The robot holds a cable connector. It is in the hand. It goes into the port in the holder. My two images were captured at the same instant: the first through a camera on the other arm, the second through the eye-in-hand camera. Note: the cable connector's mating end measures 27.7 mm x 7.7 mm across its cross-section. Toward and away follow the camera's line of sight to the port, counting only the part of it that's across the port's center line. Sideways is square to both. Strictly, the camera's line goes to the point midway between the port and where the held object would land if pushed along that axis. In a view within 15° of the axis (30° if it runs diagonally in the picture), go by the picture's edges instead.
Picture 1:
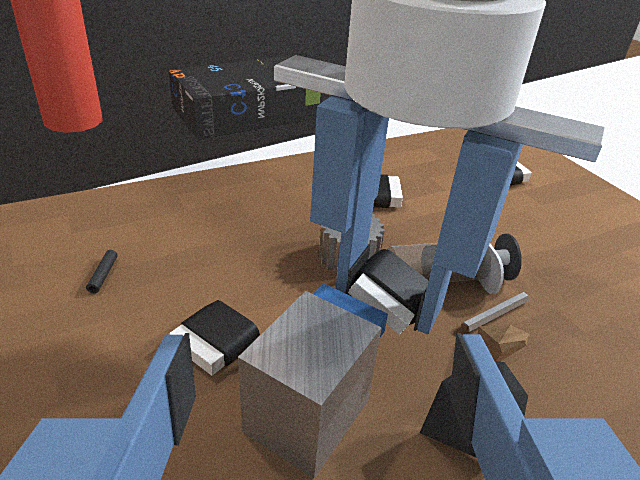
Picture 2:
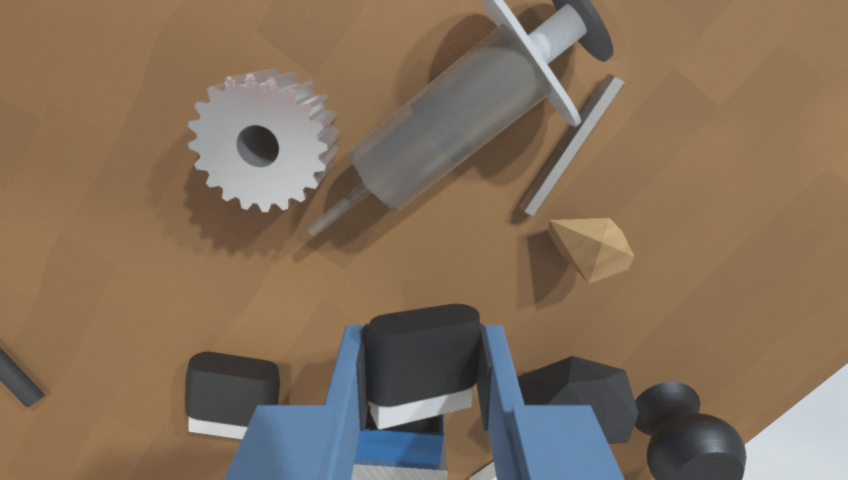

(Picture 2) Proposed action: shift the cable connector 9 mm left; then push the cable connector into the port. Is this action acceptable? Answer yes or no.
No. Tilt the cable connector's back end 3° right and 2° towards the camera, pivoting on its leading end. Roll it 22° clockwise, as seen from its back end. Then make that move, and push it straight in.
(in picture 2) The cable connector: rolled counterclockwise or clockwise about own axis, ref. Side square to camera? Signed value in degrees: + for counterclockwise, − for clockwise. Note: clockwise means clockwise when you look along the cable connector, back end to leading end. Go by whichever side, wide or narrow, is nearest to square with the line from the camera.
+24
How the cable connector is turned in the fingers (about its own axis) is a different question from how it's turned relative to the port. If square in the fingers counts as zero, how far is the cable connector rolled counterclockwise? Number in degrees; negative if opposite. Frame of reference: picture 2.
+22
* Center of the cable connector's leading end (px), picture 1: [377, 308]
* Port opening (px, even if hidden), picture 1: [353, 307]
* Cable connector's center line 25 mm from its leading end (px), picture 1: [400, 277]
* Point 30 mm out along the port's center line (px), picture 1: [386, 269]
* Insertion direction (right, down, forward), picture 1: [-0.54, 0.49, -0.69]
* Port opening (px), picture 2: [390, 418]
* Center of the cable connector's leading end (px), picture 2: [421, 409]
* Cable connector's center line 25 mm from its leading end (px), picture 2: [425, 330]
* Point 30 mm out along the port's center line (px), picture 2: [397, 327]
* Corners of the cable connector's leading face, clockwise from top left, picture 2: [369, 411], [459, 391], [472, 407], [378, 430]
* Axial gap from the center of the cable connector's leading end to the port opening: 5 mm
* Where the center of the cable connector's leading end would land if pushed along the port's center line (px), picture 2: [420, 422]
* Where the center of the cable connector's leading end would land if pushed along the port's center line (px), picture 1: [372, 315]
